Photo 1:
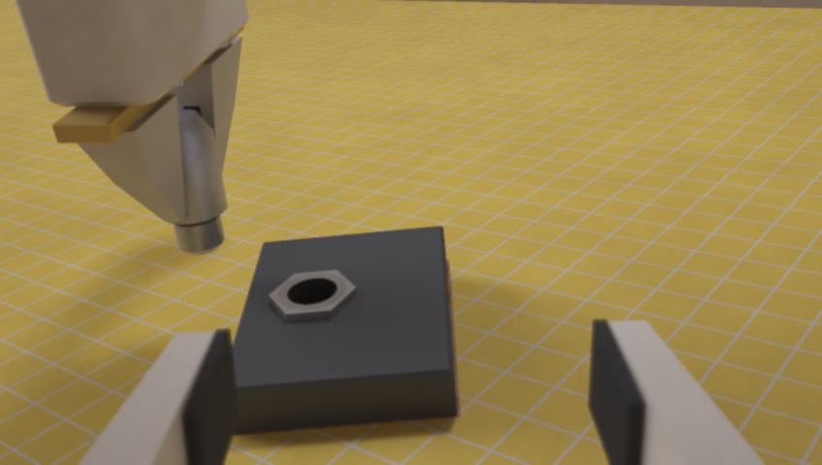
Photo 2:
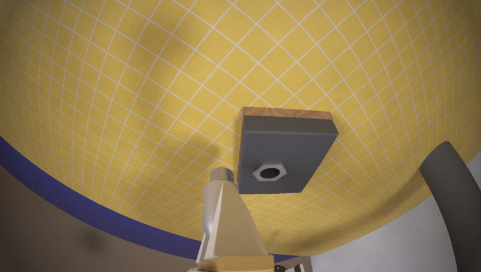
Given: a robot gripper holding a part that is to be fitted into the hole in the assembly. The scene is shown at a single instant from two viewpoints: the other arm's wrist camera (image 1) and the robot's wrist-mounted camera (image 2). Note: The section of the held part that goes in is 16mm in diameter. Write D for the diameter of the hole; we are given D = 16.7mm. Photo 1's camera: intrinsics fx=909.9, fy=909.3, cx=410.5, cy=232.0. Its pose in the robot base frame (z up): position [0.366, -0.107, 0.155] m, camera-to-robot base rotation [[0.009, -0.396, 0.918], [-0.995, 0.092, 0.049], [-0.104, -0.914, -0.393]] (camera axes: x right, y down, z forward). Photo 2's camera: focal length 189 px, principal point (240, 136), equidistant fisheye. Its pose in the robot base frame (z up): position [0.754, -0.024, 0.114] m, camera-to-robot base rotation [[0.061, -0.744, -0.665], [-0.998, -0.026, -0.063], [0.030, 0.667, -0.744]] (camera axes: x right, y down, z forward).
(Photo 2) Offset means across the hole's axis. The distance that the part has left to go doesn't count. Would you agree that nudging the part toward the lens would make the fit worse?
Yes
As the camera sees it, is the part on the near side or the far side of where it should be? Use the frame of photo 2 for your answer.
the near side
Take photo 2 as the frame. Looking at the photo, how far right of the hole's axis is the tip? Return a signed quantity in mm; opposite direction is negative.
-35.5
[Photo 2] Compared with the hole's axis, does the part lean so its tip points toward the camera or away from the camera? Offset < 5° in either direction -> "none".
none
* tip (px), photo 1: (202, 248)
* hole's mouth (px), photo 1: (312, 291)
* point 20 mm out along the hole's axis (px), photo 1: (302, 238)
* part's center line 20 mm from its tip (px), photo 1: (191, 194)
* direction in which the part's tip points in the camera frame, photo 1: [0.09, 0.91, 0.41]
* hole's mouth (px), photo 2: (269, 173)
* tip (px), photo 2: (222, 171)
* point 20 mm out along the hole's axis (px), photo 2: (272, 195)
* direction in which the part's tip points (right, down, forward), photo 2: [-0.04, -0.68, 0.73]
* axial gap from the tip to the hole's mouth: 10.2 mm
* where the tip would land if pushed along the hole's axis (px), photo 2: (222, 159)
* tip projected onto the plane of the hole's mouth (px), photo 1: (209, 273)
